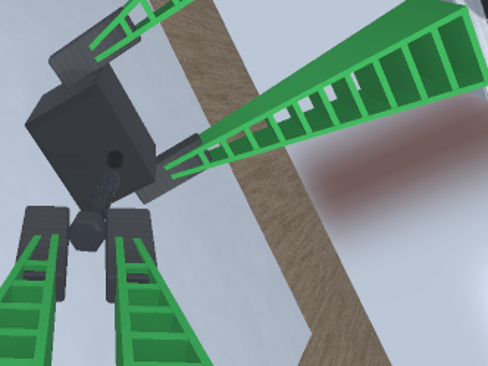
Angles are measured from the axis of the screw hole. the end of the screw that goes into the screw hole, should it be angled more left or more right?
left
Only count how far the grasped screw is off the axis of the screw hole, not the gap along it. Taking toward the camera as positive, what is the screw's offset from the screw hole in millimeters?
-1.1 mm
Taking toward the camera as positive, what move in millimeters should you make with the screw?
1.1 mm
